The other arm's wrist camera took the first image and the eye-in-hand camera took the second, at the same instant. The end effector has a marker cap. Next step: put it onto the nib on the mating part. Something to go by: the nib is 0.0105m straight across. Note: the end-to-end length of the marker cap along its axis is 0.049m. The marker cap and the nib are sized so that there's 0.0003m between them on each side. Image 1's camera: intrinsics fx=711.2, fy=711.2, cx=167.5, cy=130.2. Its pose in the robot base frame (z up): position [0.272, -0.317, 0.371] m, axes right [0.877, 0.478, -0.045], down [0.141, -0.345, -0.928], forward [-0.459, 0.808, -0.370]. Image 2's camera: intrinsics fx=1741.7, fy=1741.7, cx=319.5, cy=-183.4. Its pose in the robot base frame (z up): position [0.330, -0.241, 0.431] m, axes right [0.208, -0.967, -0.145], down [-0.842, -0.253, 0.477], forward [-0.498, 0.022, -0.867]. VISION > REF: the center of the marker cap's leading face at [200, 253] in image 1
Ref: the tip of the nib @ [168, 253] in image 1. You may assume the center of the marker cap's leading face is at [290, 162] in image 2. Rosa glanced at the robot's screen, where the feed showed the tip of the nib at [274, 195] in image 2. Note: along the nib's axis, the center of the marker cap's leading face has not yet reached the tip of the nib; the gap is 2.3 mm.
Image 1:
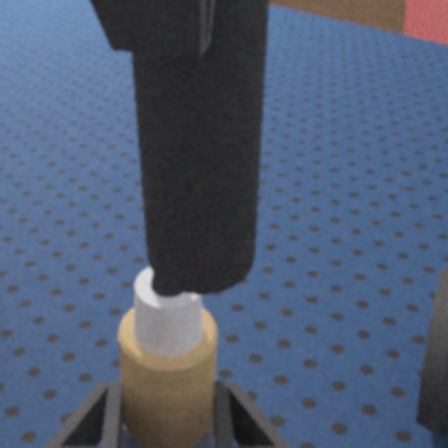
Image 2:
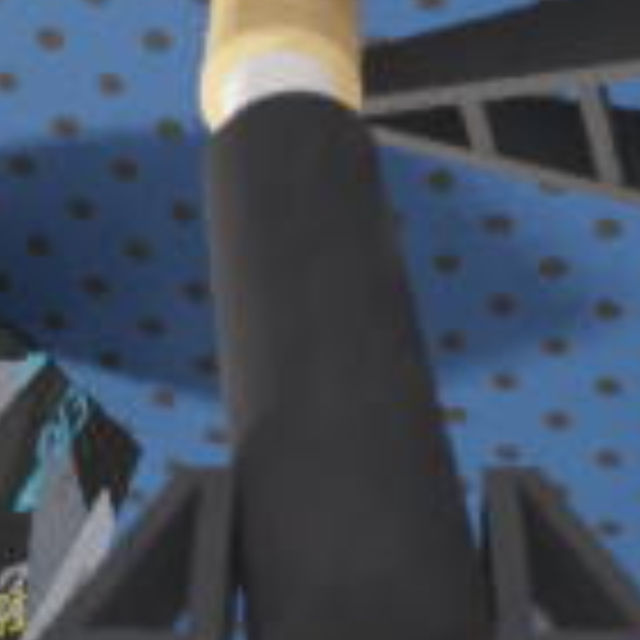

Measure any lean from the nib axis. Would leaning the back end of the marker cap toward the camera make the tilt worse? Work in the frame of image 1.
Yes

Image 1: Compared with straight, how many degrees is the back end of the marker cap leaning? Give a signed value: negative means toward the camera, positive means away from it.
-7.3°

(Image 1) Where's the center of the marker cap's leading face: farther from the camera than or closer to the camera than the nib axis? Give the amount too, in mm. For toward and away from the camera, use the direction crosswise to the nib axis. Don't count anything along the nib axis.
Closer, 3 mm

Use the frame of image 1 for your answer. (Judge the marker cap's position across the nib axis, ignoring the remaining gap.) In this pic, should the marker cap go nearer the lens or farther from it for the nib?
Farther

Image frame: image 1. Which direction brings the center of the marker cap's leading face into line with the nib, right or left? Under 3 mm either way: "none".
Left

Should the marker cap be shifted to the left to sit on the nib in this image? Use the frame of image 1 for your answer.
Yes

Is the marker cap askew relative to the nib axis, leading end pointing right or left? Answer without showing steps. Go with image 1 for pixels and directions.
Right

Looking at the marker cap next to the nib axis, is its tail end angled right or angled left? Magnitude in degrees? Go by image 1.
Left, 2.0°
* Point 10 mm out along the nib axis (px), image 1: [168, 194]
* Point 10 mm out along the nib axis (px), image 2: [269, 271]
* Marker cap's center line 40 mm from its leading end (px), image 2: [355, 543]
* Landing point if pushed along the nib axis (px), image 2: [291, 146]
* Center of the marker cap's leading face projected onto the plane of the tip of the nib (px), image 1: [200, 266]
